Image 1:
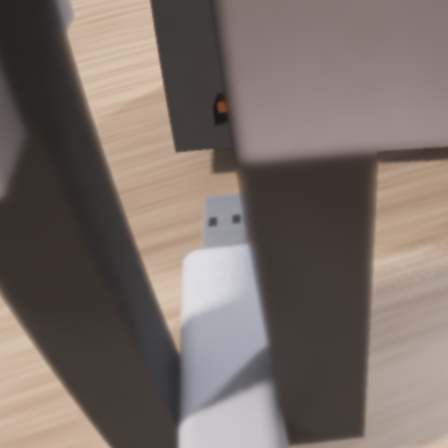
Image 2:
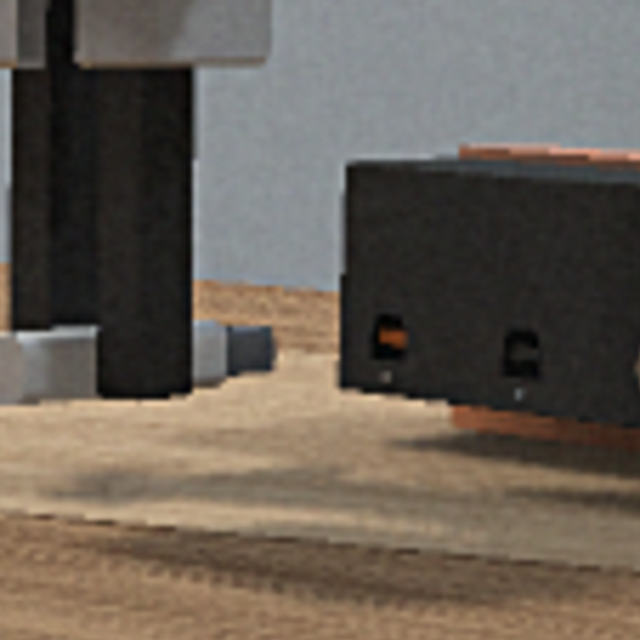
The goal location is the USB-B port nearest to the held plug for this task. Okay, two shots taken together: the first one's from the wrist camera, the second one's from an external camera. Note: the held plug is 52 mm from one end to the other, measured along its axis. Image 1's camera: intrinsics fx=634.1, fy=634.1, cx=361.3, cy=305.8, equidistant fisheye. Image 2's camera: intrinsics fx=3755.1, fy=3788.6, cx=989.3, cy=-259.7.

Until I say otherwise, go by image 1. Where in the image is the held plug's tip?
(228, 210)
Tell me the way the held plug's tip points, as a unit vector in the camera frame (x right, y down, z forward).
[-0.14, -0.80, 0.58]
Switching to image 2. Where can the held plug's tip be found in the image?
(260, 348)
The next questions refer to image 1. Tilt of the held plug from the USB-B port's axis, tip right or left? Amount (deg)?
0°
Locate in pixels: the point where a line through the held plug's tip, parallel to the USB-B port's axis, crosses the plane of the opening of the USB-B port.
(229, 109)
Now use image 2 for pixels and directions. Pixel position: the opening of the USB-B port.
(389, 338)
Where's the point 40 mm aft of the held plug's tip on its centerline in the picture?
(62, 365)
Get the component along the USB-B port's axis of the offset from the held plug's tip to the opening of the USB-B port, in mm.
27.2 mm
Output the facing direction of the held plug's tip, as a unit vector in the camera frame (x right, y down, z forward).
[0.61, 0.06, 0.79]
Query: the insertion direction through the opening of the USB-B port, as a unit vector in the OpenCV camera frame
[0.61, 0.06, 0.79]
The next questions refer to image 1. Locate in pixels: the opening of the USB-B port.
(235, 108)
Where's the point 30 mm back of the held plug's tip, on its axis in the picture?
(231, 378)
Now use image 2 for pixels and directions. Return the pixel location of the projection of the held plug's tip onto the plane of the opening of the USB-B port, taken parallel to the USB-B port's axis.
(384, 337)
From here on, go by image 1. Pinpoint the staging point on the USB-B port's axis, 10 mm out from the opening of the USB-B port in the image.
(234, 141)
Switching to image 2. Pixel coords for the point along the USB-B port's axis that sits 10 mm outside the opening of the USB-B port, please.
(344, 341)
